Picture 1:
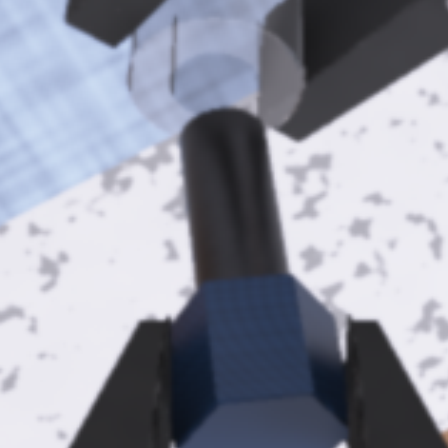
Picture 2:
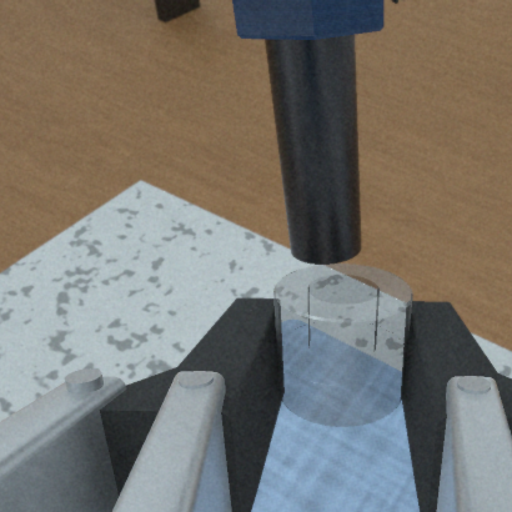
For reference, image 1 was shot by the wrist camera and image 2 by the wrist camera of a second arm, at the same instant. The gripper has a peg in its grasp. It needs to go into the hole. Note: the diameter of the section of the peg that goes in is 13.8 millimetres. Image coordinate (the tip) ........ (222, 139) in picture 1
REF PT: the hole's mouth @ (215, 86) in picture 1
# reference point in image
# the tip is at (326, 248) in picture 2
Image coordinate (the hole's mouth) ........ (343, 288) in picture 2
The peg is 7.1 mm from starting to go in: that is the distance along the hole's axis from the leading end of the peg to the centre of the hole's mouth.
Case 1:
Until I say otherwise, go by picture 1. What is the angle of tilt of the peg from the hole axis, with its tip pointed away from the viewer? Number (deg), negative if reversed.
2

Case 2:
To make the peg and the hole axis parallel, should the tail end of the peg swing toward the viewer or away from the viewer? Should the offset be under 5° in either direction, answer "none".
none

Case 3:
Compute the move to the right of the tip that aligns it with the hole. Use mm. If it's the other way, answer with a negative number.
-1.3

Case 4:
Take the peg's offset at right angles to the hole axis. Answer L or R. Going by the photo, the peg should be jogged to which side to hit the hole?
L

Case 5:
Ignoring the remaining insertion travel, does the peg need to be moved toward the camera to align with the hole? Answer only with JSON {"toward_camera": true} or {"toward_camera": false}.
{"toward_camera": true}

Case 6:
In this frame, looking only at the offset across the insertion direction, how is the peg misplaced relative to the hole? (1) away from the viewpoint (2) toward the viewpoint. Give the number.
1
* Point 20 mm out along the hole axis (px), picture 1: (213, 184)
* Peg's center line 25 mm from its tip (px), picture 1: (240, 263)
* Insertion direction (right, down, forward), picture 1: [0.00, -0.82, 0.57]
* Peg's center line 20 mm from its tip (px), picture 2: (317, 139)
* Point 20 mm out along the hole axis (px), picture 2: (346, 183)
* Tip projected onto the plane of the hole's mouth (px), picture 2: (326, 282)
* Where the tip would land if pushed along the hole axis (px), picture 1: (223, 106)

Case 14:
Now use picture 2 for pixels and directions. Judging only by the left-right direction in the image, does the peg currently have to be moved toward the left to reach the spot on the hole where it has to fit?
No

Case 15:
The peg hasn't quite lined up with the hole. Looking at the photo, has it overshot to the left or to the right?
It has overshot to the left.
